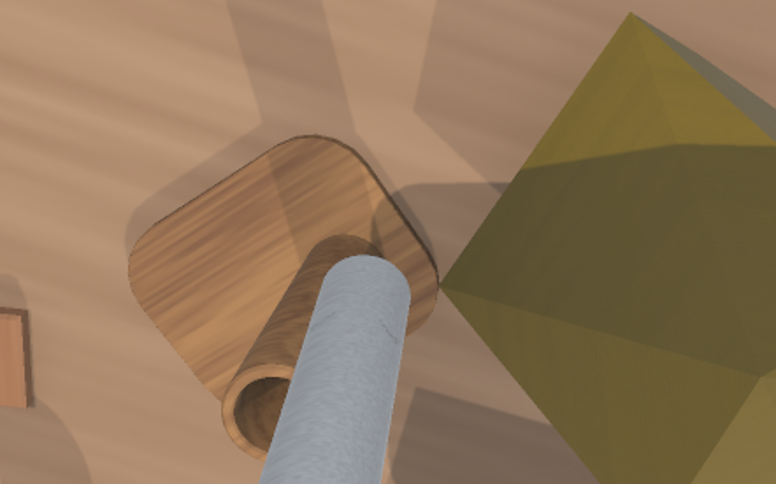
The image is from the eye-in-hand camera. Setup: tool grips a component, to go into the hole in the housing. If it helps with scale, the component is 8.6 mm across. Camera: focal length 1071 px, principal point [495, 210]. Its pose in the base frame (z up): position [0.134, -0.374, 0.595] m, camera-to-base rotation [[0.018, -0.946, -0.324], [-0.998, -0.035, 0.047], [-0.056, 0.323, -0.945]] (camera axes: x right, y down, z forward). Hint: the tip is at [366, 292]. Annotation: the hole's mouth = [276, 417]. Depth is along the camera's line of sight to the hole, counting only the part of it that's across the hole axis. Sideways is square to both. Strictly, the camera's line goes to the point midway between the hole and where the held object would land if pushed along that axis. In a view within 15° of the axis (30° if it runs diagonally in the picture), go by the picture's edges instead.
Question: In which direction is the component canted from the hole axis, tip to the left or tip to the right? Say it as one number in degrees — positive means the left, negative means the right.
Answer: 5

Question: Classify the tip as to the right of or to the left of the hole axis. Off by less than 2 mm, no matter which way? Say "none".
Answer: right

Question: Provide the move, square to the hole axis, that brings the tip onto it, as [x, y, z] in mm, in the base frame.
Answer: [-19.2, 12.0, 0.0]

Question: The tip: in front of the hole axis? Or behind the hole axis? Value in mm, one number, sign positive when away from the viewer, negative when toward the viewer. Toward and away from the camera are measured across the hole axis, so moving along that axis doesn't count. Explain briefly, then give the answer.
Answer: Tip at [366, 292], hole at [276, 417]
Gap along the axis ≈ 8.6 mm
Pushed straight in, it lands at [380, 259]
Its miss has a component of 186.3 px toward the viewer
Scale that way ≈ 8.3 px/mm
Offset = 186.3 / 8.3 = 22.4 mm
Answer: -22.4

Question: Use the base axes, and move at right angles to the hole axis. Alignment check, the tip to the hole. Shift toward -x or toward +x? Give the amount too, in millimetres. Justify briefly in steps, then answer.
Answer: Move to the right ≈ -3.0 mm, along [-0.41, -0.91, 0.00]
Move away from the viewer ≈ 22.4 mm, along [-0.91, 0.41, 0.00]
x: -3.0 × -0.41 + 22.4 × -0.91 = -19.2 mm
Answer: -x, 19.2 mm

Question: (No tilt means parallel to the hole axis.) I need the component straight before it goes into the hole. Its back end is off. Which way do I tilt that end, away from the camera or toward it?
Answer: Toward the camera.

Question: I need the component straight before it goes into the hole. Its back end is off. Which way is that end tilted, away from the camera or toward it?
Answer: Away from the camera.

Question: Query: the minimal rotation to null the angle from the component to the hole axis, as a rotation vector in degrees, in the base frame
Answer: [-3, 6, 0]

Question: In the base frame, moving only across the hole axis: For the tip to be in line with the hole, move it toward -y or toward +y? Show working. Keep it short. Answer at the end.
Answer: Move to the right ≈ -3.0 mm, along [-0.41, -0.91, 0.00]
Move away from the viewer ≈ 22.4 mm, along [-0.91, 0.41, 0.00]
y: -3.0 × -0.91 + 22.4 × 0.41 = 11.9 mm
Answer: +y

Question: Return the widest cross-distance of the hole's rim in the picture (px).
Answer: 88 px

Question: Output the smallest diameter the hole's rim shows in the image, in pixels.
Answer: 75 px

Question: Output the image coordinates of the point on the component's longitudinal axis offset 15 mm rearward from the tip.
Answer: [345, 379]

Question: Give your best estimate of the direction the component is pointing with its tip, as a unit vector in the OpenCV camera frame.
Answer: [0.01, -0.42, 0.91]

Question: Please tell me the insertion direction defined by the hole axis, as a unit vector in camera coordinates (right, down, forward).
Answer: [0.06, -0.32, 0.94]

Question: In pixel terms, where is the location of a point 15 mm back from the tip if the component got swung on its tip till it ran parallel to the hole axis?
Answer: [336, 362]
